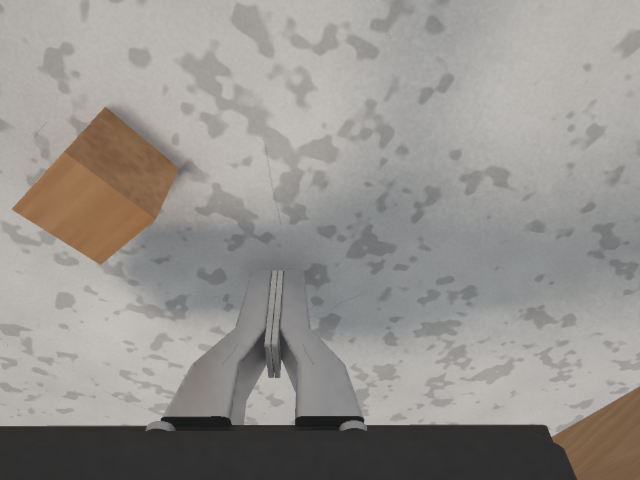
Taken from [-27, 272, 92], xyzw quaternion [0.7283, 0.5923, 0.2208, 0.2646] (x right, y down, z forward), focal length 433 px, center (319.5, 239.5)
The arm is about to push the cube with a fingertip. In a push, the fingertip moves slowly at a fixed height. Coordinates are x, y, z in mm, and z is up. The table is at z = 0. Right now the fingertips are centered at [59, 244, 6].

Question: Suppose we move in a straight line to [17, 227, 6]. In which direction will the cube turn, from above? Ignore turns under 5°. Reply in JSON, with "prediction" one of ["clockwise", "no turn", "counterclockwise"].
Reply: {"prediction": "counterclockwise"}
